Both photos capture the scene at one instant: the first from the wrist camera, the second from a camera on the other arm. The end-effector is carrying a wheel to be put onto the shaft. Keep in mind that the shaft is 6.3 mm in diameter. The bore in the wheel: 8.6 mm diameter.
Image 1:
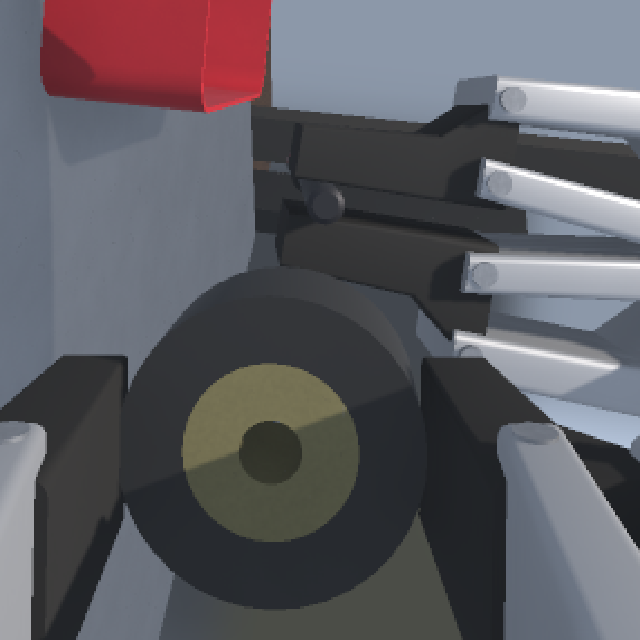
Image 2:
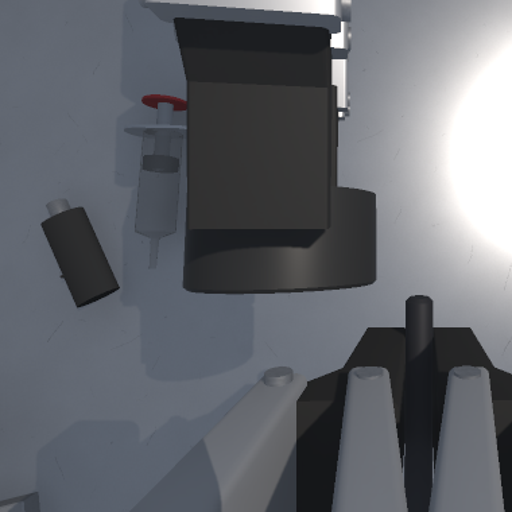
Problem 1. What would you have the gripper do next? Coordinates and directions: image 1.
Swing the wheel's tail end 5° to the right, pivoting on its leading end. Shift the wheel 7.1 mm to the right and 30.4 mm toward the top of the picture. Then push it straight on.
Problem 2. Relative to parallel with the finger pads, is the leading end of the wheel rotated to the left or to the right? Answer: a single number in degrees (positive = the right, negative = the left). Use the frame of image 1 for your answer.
5
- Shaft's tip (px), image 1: (326, 206)
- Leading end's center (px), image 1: (283, 396)
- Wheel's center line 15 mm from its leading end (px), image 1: (274, 434)
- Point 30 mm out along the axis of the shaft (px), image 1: (339, 233)
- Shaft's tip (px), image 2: (419, 297)
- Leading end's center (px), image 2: (285, 285)
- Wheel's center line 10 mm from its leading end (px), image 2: (285, 241)
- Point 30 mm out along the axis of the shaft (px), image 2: (420, 166)
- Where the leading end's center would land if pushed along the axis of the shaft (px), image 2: (284, 295)
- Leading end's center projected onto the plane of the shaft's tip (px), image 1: (283, 391)
